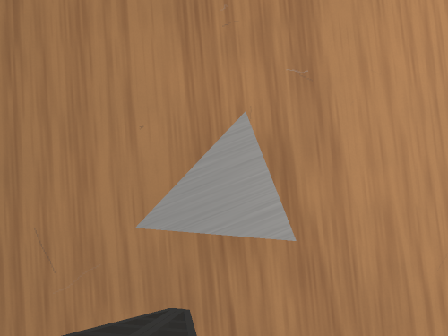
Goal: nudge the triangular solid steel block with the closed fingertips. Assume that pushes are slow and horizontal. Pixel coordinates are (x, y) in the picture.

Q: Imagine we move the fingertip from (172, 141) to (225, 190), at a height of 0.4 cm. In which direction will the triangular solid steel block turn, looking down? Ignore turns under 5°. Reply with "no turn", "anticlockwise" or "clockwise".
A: no turn
